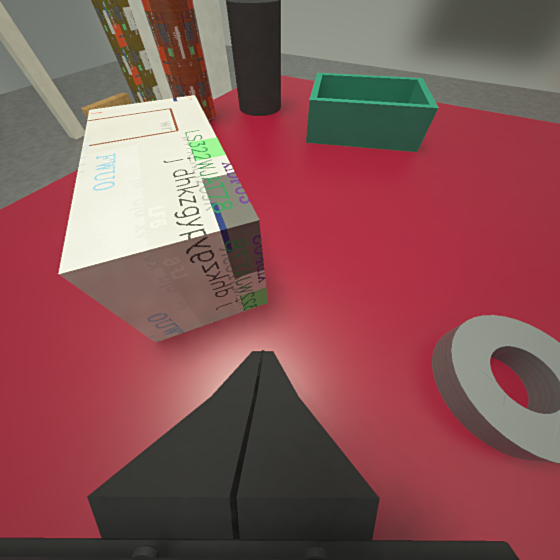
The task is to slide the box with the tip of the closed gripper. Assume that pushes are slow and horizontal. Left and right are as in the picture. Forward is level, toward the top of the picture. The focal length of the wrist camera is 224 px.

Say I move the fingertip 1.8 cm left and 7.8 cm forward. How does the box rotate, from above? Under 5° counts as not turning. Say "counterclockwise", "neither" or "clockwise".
counterclockwise

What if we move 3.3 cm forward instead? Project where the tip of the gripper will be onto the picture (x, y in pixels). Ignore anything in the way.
(265, 306)

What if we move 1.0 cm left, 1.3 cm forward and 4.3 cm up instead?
(235, 302)

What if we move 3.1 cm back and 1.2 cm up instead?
(258, 421)
